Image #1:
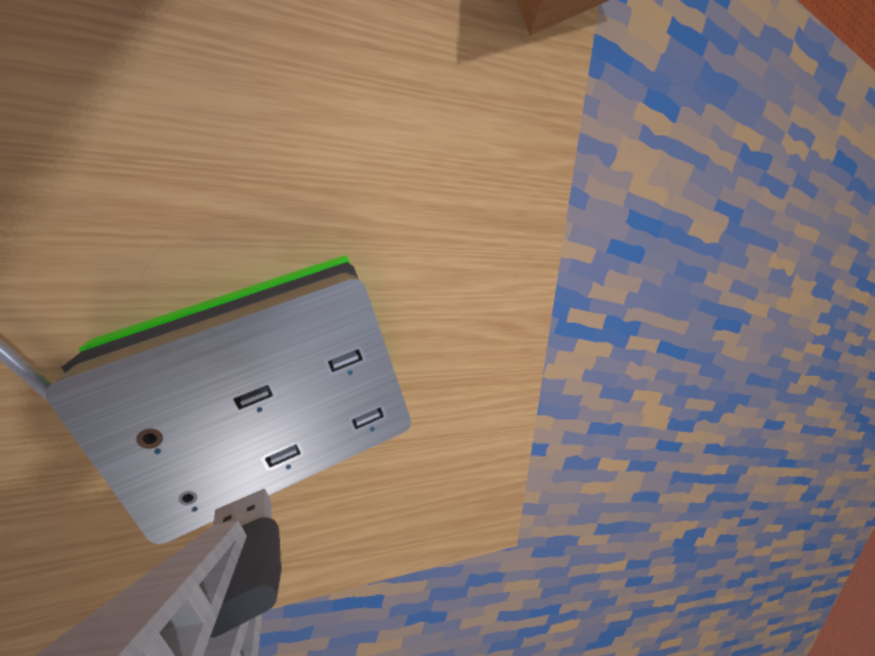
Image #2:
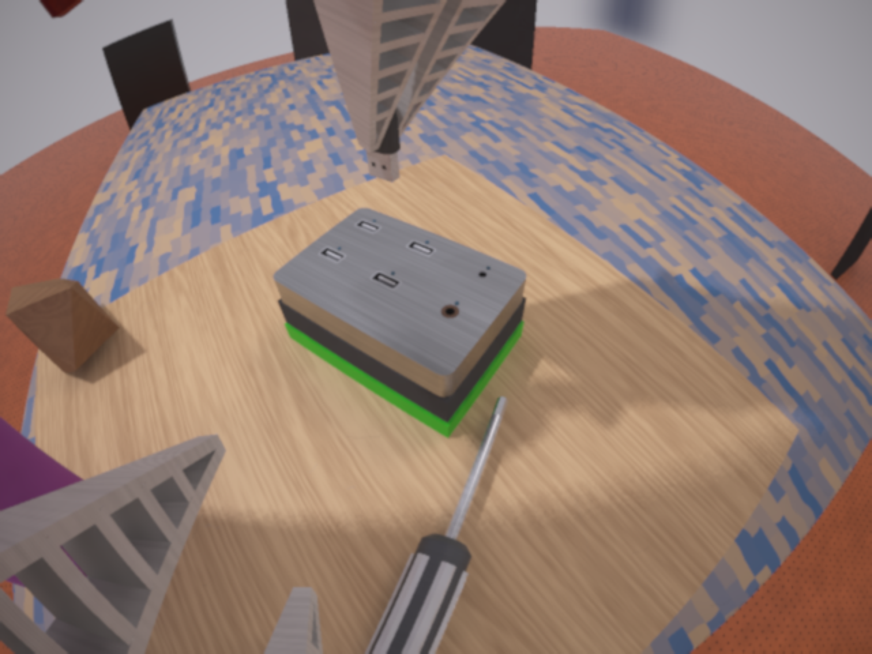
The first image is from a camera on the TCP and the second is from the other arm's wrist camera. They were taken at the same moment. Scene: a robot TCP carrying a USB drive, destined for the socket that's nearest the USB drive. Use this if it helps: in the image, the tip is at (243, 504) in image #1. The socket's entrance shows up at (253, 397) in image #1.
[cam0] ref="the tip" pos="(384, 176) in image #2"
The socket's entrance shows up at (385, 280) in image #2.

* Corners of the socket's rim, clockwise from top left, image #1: (232, 398), (268, 384), (273, 396), (238, 410)
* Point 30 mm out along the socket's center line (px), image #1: (249, 440)
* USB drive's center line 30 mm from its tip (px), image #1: (237, 610)
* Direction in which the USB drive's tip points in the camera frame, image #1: [-0.38, -0.25, 0.89]
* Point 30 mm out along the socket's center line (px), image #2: (378, 226)
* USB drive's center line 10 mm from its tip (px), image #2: (381, 153)
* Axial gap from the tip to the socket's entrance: 52 mm
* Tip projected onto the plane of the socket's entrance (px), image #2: (395, 276)
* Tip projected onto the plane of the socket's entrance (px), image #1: (252, 409)
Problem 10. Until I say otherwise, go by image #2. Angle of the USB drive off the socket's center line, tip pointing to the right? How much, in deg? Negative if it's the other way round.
1
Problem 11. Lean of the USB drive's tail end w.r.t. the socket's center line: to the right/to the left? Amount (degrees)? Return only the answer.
Left, 1°
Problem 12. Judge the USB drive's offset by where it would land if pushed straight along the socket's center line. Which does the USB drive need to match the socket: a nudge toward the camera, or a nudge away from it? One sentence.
It needs a nudge toward the camera.
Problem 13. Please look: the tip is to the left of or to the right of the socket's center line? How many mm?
Right, 5 mm
